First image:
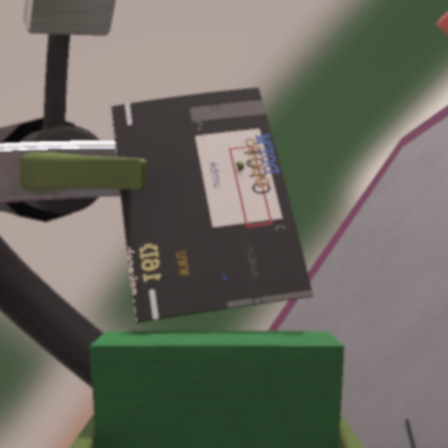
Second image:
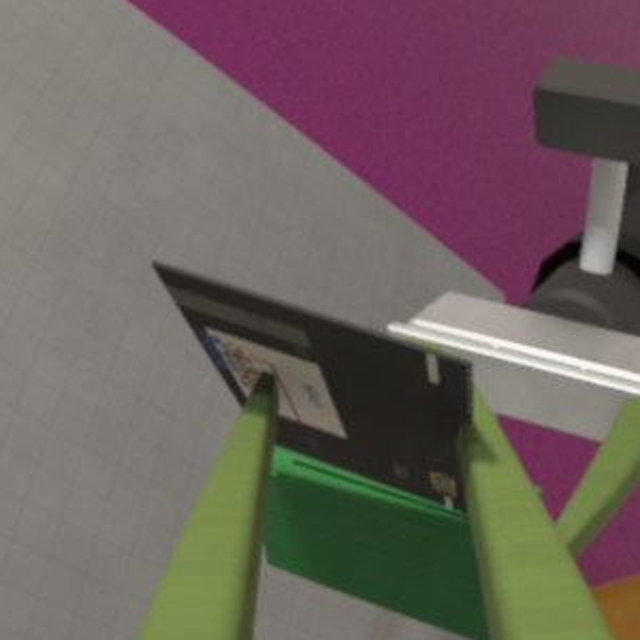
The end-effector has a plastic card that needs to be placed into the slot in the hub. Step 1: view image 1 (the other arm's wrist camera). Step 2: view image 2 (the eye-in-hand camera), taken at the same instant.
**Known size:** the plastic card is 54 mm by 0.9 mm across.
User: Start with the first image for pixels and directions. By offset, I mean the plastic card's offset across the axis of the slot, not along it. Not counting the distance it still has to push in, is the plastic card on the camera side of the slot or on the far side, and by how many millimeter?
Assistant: On the far side, 3.8 mm.
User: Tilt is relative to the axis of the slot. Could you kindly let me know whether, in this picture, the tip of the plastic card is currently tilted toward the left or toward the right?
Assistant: The tip is tilted toward the right.
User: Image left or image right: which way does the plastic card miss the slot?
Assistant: Image right
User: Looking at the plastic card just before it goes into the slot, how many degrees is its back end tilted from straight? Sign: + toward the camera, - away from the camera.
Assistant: -29.1°
